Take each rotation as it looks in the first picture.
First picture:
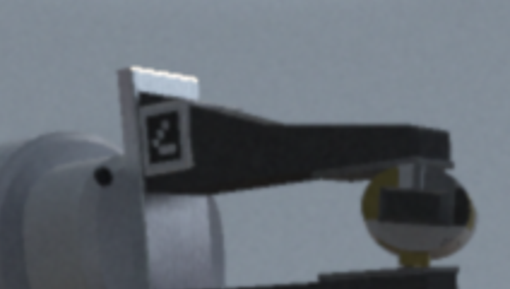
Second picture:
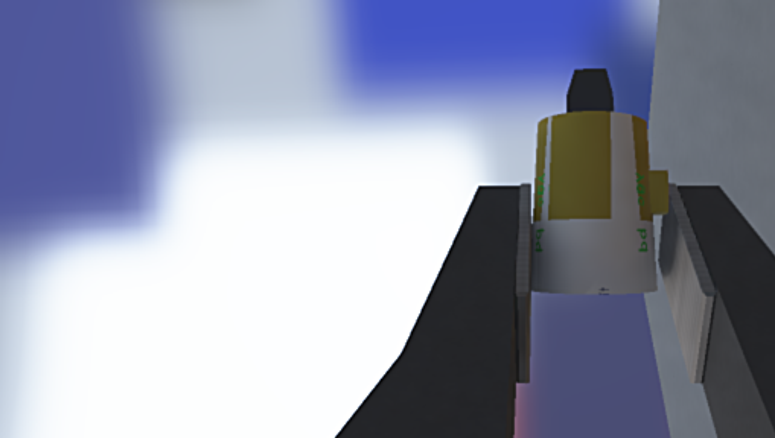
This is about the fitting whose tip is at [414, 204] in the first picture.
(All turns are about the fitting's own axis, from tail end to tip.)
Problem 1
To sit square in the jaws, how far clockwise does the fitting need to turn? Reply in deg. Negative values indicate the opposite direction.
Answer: -6.9
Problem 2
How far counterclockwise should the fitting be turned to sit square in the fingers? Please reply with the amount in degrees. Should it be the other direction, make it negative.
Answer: 6.9
